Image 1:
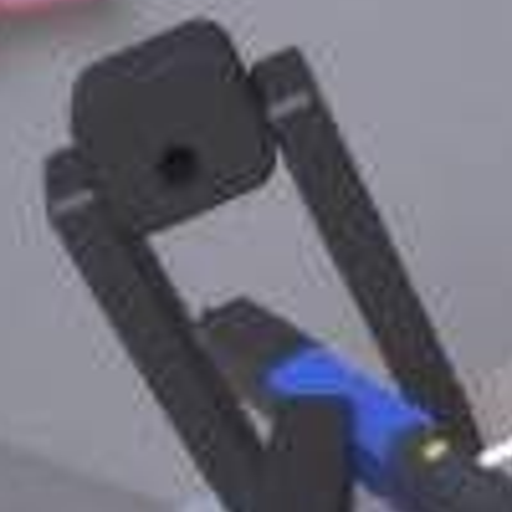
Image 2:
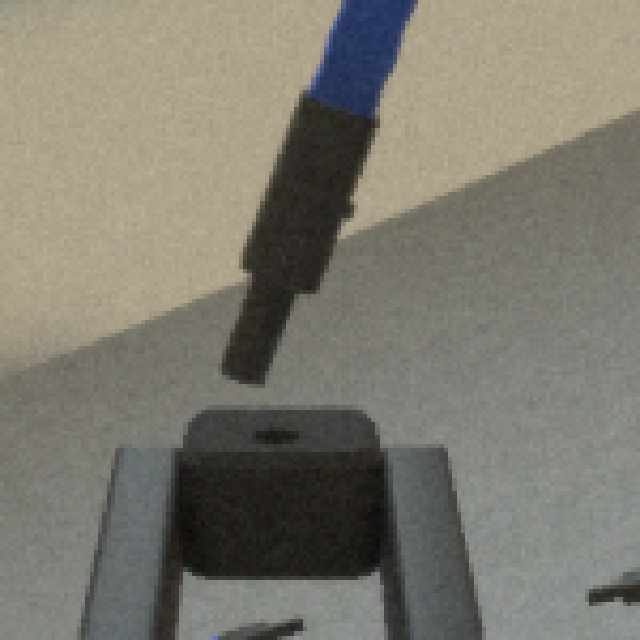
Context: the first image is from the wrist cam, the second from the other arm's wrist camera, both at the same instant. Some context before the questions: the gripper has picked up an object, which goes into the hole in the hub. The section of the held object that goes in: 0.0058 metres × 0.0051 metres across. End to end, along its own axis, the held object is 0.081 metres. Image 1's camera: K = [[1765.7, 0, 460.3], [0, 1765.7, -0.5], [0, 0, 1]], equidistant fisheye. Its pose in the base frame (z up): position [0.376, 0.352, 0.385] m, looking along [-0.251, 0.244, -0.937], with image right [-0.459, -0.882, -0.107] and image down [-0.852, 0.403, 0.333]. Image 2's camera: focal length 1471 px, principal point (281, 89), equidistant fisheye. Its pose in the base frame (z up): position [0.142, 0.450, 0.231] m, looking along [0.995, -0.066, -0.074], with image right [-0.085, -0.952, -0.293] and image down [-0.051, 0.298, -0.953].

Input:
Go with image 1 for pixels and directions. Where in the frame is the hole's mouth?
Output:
(179, 167)
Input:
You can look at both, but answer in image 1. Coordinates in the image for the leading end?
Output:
(213, 325)
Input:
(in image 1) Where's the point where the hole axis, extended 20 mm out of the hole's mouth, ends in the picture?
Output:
(182, 218)
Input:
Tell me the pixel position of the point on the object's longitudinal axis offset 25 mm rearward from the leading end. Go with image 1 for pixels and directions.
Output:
(285, 376)
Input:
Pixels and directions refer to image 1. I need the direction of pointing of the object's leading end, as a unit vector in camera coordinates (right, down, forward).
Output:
[-0.47, -0.08, 0.88]
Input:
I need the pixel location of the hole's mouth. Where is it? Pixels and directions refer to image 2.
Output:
(276, 436)
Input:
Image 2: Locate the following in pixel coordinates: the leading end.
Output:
(241, 376)
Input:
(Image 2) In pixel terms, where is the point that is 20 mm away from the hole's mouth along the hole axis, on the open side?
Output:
(276, 277)
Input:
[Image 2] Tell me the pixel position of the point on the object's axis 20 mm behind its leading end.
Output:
(303, 206)
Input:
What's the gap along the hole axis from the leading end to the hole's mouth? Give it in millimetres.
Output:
13 mm
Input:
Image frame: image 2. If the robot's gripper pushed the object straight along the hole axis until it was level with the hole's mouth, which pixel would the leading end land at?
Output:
(241, 484)
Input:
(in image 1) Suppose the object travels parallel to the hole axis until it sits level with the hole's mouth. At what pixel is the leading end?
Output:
(209, 289)
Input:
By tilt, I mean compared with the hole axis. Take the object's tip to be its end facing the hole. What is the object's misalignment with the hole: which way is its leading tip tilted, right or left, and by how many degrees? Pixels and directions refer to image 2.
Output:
Left, 20 degrees
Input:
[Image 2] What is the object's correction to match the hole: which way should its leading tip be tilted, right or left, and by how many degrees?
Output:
Right, 20 degrees
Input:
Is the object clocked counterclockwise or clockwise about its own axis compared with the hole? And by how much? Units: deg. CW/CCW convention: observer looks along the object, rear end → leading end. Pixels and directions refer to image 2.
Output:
Can't tell exactly from this view: probably between 7° clockwise and 22° counterclockwise. I'd look again from closer, or from another side.
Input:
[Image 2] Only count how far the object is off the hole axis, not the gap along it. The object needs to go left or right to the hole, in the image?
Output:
Right
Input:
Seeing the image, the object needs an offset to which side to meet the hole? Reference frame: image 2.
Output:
The right
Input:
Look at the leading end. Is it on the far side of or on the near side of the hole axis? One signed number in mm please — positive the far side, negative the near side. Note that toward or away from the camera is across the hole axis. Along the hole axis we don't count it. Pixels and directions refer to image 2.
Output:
-18
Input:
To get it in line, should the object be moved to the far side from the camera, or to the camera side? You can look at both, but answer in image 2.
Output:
To the far side from the camera, 18 mm.
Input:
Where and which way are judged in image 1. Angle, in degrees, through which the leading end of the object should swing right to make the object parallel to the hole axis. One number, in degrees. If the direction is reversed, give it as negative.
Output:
+19
